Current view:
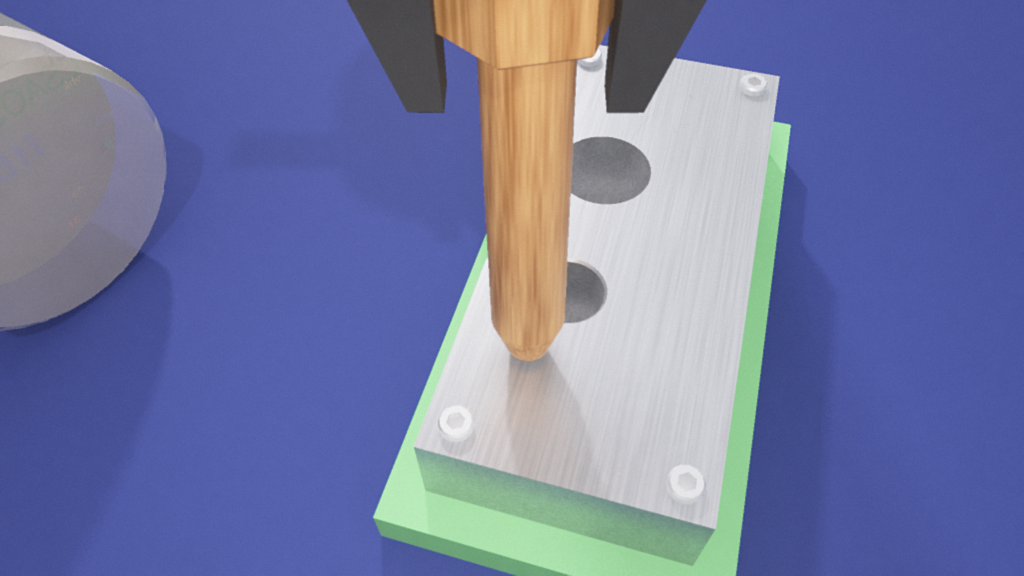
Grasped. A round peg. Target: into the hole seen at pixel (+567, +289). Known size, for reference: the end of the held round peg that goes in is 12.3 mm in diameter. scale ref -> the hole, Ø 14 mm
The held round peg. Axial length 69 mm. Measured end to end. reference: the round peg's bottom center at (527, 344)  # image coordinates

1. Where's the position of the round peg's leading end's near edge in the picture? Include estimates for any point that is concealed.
(526, 360)

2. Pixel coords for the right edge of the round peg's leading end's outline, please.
(548, 345)

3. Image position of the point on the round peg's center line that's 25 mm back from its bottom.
(527, 239)

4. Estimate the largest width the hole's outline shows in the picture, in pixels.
75

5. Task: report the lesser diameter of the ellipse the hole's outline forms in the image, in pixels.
61

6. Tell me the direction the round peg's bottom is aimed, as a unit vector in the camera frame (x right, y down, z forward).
[0.02, 0.68, 0.73]

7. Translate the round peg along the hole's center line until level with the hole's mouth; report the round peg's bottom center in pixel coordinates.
(527, 348)

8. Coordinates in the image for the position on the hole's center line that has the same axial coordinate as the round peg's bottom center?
(567, 284)

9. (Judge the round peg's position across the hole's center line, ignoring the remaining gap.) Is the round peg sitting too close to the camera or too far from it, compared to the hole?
Too close

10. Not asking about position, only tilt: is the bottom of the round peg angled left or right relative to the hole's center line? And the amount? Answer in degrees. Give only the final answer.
1 deg right

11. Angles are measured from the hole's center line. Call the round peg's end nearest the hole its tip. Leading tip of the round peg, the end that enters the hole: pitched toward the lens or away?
Toward the lens

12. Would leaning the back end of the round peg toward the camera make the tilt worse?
No
